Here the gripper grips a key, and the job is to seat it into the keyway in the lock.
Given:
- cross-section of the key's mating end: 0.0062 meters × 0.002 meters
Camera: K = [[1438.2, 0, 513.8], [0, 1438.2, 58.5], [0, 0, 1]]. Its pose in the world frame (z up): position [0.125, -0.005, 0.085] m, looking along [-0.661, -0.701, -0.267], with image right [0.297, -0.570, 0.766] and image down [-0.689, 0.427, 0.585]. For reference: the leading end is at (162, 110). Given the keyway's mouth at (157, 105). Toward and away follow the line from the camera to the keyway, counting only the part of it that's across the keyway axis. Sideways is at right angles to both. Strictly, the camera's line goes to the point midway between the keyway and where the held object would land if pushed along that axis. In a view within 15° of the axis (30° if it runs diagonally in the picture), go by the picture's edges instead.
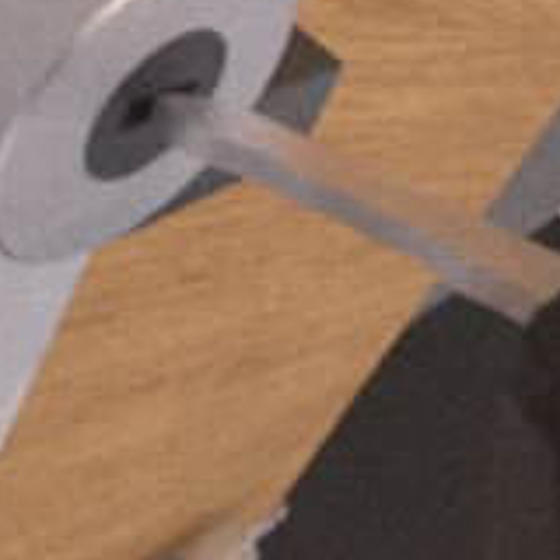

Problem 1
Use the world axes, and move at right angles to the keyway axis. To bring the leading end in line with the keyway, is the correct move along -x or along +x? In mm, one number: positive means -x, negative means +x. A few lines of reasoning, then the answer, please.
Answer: Move down in the image ≈ 0.0 mm, along [-0.59, 0.81, 0.00]
Move farther from the camera ≈ -0.1 mm, along [-0.81, -0.59, 0.00]
x: 0.0 × -0.59 + -0.1 × -0.81 = 0.1 mm
Final answer: -0.1
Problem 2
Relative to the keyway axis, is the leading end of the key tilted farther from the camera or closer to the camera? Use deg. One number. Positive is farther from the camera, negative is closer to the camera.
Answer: 9
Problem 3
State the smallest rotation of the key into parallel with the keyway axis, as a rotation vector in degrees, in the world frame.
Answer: [-5, -15, 0]
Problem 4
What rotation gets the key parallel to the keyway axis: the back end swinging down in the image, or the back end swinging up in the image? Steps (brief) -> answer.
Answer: Leading end at (162, 110)
20 mm back along its center line: (424, 235)
If it were straight, that would be at (395, 307)
The difference has a component of 72.9 px up in the image
At about 17.0 px/mm, that's 72.9 / 17.0 = 4.3 mm
Its back end leans asin(4.3 / 20) = 12° that way, so its leading end points down in the image
Final answer: down
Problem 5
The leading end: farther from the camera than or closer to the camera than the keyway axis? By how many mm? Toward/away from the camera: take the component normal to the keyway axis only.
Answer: 0.1 mm farther
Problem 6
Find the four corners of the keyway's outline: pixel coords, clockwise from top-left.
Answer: (128, 100), (199, 78), (184, 109), (113, 133)
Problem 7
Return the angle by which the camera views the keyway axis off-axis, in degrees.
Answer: 65
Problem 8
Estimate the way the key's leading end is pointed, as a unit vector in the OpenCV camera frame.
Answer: [-0.86, -0.35, 0.37]
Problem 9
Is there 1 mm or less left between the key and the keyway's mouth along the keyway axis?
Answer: yes
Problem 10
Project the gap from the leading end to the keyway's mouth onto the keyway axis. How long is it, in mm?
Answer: 0.4 mm
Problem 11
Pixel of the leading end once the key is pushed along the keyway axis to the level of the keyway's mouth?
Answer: (158, 106)
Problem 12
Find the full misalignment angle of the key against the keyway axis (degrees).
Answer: 15
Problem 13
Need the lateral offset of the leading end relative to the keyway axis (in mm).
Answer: 0.1
